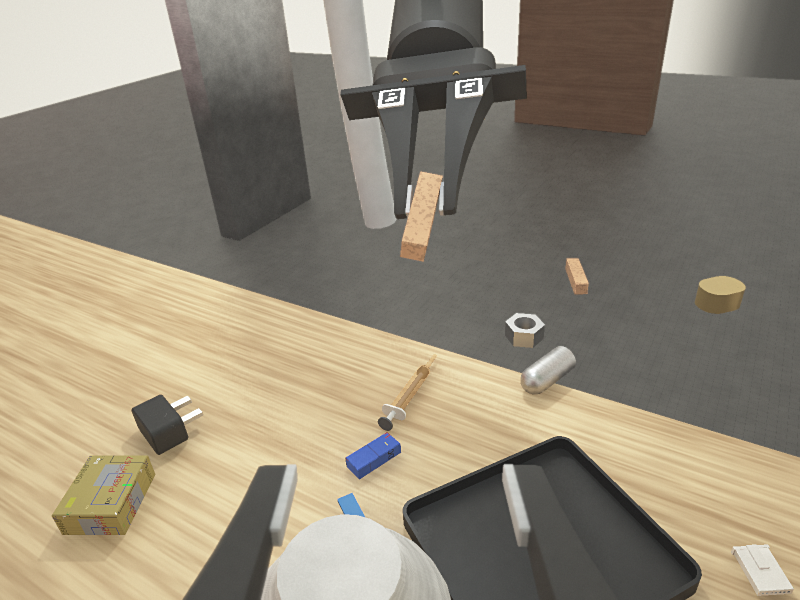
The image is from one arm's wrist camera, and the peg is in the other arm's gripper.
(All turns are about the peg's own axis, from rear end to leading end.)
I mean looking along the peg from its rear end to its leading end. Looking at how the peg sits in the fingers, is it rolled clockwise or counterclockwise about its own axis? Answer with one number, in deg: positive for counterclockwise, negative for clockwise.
16

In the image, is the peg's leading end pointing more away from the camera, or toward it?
toward
